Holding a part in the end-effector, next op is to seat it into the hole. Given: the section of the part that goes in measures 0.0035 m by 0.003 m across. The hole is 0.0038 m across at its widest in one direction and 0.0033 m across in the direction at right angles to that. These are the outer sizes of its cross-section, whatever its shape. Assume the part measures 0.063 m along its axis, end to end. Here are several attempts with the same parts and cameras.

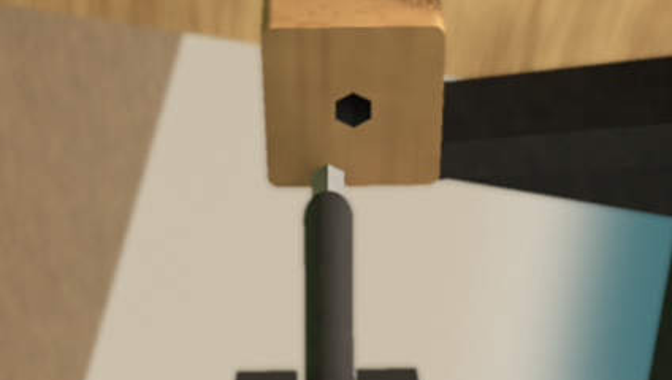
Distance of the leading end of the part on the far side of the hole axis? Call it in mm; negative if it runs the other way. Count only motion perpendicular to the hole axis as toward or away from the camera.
7
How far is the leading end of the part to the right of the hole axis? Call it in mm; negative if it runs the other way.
-3
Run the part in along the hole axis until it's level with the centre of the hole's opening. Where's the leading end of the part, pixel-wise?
(327, 177)

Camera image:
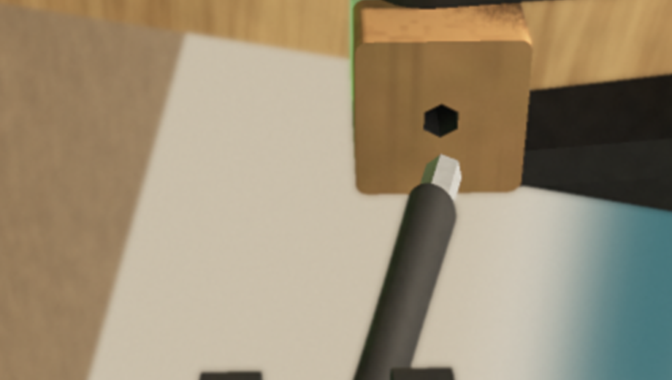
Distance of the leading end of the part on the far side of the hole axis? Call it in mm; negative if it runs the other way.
3
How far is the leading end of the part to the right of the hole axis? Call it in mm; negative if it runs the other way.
0
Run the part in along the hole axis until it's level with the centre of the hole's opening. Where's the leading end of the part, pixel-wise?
(440, 143)
